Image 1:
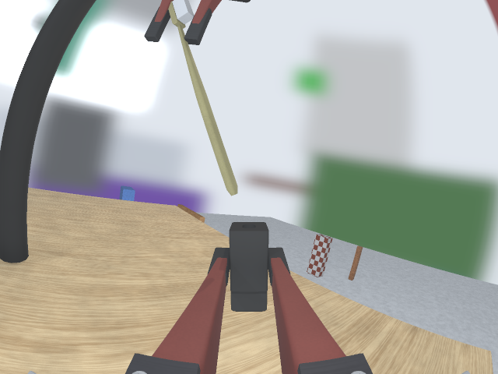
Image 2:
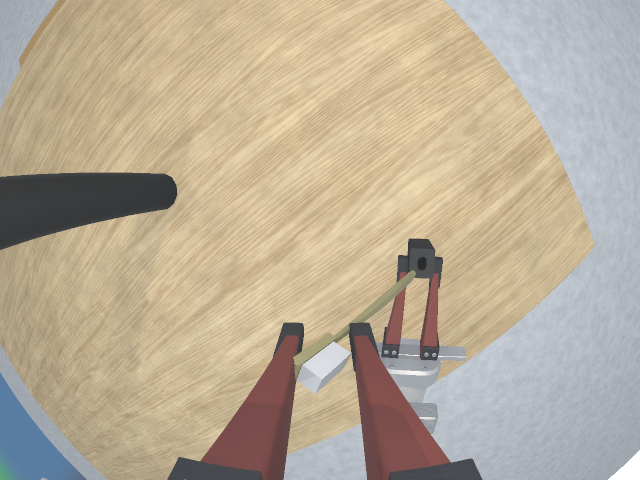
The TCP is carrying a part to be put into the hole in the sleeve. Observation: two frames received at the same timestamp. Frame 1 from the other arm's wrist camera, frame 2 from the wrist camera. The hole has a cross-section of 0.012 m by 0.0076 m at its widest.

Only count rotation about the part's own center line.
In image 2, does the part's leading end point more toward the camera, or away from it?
away
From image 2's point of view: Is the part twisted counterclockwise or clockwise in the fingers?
clockwise
